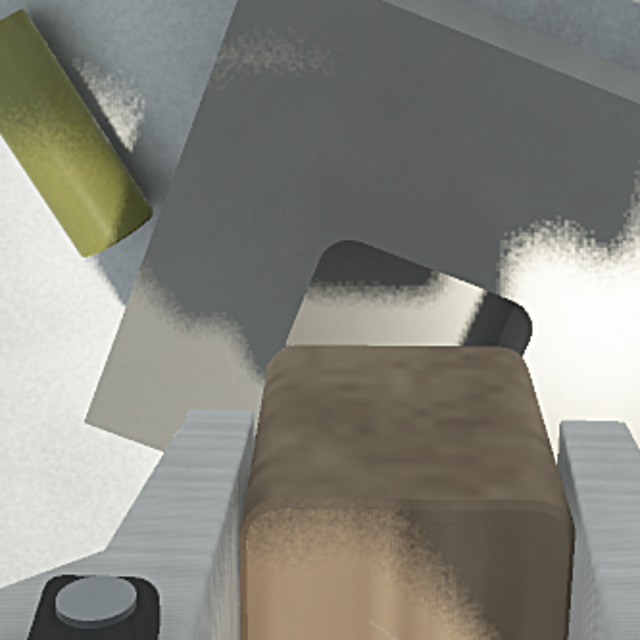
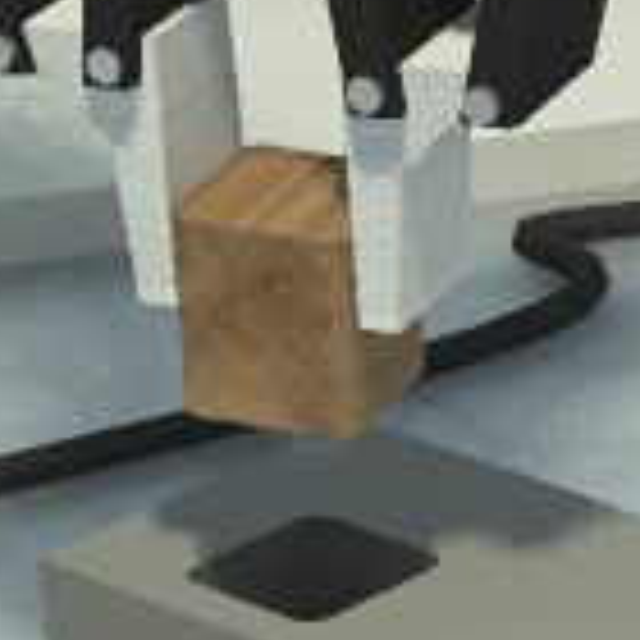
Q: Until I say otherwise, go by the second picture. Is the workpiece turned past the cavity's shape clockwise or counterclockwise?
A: counterclockwise

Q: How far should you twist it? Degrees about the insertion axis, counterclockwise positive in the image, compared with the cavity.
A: -21

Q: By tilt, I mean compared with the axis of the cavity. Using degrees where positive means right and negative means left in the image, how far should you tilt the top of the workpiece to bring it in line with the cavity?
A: -2°

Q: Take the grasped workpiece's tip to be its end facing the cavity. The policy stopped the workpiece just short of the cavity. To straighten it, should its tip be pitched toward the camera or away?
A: Its tip should be pitched toward the camera.

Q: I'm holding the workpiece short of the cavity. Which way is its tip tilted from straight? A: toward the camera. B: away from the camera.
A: B

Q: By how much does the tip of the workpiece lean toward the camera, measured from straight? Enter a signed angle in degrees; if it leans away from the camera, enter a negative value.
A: -3°

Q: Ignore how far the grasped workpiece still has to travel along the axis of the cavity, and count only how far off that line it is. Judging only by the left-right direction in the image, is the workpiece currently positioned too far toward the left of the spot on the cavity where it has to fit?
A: No

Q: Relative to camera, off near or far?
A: Far

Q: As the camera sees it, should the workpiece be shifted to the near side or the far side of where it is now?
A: the near side

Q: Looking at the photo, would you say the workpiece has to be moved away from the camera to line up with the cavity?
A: No
